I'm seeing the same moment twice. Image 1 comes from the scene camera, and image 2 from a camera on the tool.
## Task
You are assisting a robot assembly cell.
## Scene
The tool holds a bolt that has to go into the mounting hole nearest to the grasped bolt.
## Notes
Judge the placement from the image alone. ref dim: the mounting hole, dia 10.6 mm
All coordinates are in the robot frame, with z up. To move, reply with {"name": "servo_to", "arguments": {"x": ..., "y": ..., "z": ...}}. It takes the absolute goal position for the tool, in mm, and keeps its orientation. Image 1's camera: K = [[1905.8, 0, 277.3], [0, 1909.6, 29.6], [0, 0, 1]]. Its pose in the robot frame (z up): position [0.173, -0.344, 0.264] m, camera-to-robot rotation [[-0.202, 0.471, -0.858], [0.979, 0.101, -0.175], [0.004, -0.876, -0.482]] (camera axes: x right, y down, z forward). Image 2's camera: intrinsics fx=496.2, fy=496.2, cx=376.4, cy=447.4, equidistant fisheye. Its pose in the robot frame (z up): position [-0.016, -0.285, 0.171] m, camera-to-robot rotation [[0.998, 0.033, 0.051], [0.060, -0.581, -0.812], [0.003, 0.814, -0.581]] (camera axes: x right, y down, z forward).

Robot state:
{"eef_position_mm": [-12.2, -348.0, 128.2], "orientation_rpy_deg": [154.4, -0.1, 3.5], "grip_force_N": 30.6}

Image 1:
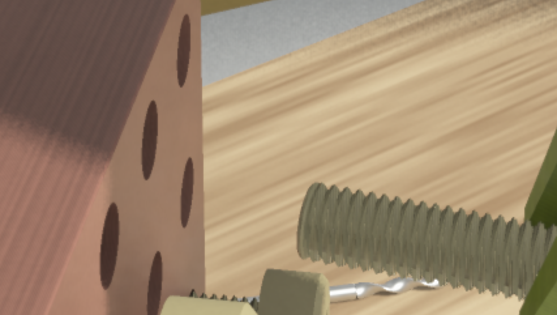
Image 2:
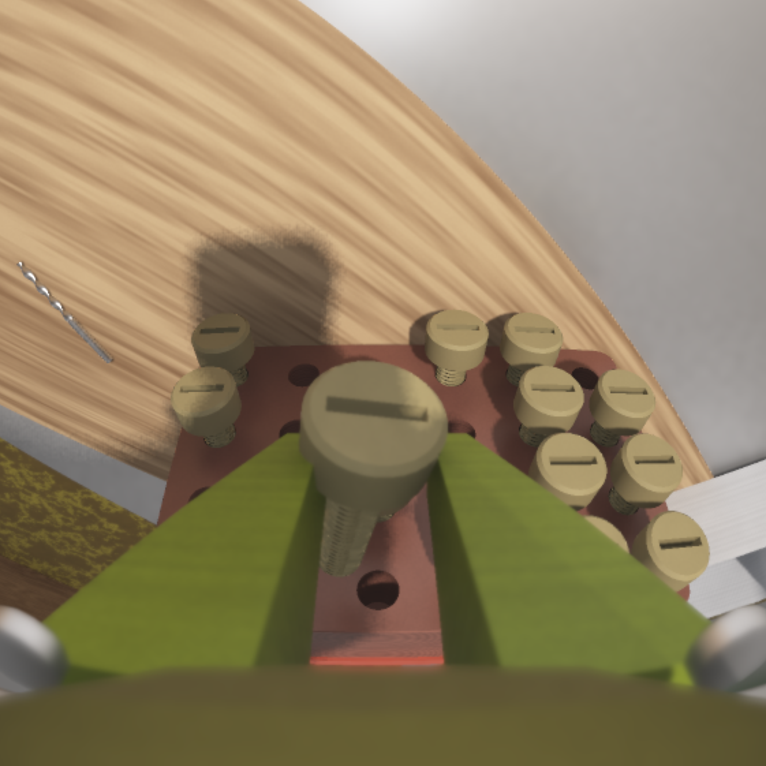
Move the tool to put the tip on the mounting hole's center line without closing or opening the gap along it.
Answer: {"name": "servo_to", "arguments": {"x": -4.0, "y": -347.5, "z": 127.7}}

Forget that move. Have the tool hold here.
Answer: {"name": "servo_to", "arguments": {"x": -12.2, "y": -348.0, "z": 128.2}}
